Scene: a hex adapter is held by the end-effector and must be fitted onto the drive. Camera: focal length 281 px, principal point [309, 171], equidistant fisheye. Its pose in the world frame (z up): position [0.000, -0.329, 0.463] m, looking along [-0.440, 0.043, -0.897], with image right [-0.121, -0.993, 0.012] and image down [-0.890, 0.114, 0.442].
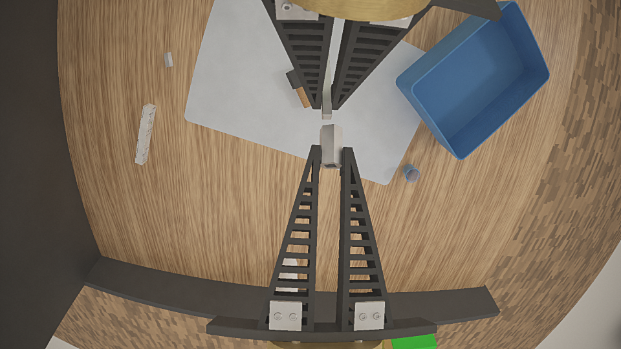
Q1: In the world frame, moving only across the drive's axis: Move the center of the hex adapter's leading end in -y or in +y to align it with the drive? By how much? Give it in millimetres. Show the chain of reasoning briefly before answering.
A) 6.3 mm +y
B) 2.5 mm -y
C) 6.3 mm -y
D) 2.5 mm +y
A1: Move right ≈ -2.5 mm, along [-0.07, -1.00, 0.07]
Move away from the camera ≈ -0.3 mm, along [-0.70, 0.00, -0.71]
y: -2.5 × -1.0 + -0.3 × 0.0 = 2.5 mm
Answer: D
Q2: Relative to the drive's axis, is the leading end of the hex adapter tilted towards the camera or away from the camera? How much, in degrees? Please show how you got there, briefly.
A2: Leading end at [331, 128]
20 mm back along its center line: [330, 158]
If it were straight, that would be at [331, 157]
The difference has a component of 0.3 px away from the camera
At about 0.59 px/mm, that's 0.3 / 0.59 = 0.5 mm
Its back end leans asin(0.5 / 20) = 1° that way, so its leading end points towards the camera
Answer: Towards, 1°
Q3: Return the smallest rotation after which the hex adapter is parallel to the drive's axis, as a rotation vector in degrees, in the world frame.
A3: [2, 2, 2]
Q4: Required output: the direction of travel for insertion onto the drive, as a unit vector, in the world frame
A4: [0.71, -0.10, -0.70]
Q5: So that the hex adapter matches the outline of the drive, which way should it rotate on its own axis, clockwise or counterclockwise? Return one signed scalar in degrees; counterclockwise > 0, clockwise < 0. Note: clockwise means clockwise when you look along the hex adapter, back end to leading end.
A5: -21
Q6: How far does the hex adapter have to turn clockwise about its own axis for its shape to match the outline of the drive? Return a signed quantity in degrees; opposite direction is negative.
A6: 21
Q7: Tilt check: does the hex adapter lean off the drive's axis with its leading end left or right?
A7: Right
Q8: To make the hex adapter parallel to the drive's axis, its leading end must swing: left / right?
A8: Left
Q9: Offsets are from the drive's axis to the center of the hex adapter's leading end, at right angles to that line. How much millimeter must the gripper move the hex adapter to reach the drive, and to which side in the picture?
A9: 2.5 mm to the left
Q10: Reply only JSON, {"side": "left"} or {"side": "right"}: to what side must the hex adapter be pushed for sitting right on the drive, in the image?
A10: {"side": "left"}
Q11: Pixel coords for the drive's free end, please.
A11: [326, 118]
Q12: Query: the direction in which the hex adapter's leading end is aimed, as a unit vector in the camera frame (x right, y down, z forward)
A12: [0.04, -0.96, 0.29]
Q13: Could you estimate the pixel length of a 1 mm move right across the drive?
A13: 1.5
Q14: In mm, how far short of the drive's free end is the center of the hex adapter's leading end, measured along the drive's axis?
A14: 7.8 mm
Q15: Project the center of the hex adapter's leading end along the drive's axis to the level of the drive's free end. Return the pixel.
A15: [330, 118]
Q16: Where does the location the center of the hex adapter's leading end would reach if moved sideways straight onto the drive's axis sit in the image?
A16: [327, 128]
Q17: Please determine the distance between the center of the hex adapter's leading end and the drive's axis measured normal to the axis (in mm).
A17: 2.5 mm
